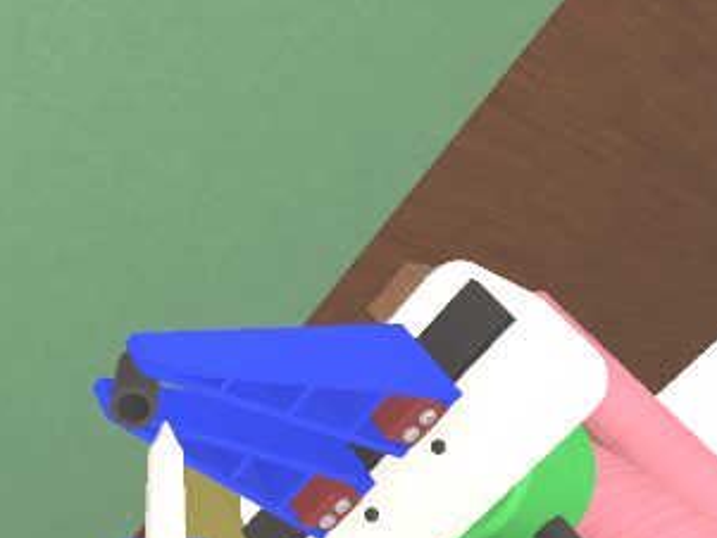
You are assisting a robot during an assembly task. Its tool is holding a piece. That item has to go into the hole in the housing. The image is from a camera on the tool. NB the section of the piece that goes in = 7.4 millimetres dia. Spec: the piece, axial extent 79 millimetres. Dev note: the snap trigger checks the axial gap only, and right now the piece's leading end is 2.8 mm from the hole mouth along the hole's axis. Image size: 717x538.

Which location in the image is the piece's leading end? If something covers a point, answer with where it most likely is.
(165, 424)
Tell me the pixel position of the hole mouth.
(133, 408)
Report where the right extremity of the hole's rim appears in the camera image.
(149, 409)
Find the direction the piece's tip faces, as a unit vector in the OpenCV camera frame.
[0.00, -0.36, 0.93]
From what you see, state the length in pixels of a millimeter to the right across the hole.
3.9
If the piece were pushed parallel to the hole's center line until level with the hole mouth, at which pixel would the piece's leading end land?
(166, 418)
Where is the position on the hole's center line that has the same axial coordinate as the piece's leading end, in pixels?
(132, 413)
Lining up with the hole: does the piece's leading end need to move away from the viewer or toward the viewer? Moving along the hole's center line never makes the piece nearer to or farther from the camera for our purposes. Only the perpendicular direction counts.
Toward
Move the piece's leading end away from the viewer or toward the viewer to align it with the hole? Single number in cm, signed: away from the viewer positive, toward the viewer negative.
-0.2
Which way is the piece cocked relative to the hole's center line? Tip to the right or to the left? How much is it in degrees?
Left, 2°
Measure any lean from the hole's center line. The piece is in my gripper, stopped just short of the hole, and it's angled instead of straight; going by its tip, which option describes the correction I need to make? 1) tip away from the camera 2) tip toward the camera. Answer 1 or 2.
2
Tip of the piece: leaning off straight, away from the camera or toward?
Away
